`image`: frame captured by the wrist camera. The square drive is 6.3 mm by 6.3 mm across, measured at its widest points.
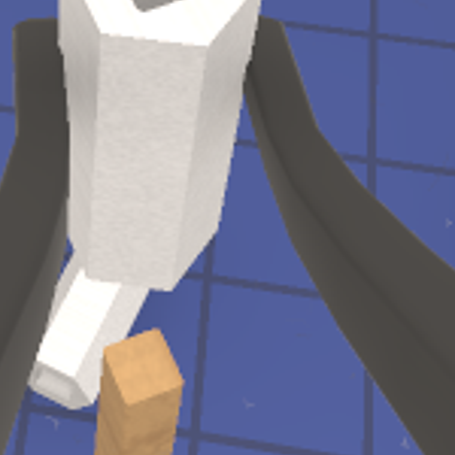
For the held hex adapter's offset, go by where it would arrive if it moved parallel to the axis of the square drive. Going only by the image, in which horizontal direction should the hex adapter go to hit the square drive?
Rightward
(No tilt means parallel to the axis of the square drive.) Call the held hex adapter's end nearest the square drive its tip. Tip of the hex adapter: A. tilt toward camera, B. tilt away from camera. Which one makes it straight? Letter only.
A
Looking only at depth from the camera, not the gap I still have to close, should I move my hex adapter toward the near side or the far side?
Toward the near side.
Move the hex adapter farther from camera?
No
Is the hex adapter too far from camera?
Yes
